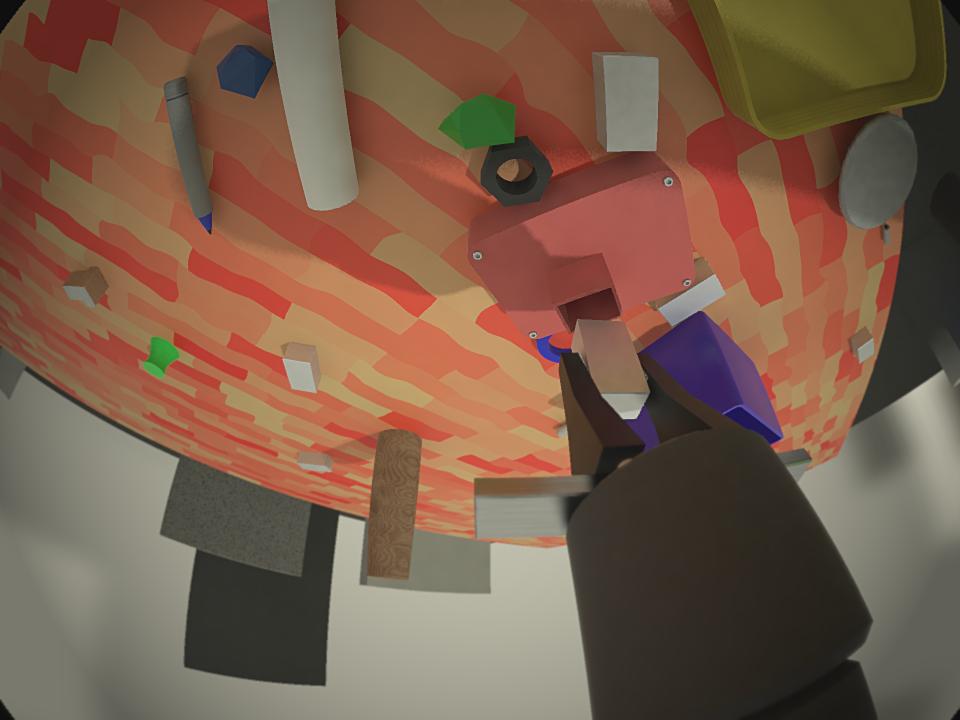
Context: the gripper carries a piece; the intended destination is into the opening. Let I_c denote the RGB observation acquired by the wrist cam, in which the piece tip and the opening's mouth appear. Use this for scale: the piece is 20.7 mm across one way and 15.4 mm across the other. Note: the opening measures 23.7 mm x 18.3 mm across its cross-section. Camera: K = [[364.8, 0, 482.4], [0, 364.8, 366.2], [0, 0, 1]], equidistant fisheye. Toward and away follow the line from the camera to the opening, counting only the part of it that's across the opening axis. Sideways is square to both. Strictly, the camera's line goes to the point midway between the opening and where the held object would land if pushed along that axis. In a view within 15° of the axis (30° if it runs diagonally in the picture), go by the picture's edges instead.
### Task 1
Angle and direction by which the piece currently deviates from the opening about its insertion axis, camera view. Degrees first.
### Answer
29° clockwise
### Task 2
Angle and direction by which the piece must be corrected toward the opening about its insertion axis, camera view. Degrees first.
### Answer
29° counterclockwise
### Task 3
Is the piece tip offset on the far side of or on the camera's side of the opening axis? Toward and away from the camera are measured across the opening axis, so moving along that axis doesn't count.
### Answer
far side
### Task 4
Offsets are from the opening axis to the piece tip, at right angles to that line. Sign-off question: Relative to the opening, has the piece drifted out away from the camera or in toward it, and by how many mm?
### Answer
Out away from the camera, 6.8 mm
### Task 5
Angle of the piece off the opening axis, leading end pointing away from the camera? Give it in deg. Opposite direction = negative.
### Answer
8
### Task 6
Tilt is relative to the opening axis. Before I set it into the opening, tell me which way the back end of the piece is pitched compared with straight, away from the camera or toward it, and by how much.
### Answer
Toward the camera by 8°
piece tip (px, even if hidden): (597, 333)
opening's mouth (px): (590, 310)
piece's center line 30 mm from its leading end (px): (612, 387)
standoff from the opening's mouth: 7.3 mm
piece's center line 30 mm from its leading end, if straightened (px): (611, 393)
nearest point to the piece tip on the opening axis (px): (593, 323)
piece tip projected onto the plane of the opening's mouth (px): (593, 320)
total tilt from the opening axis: 8°
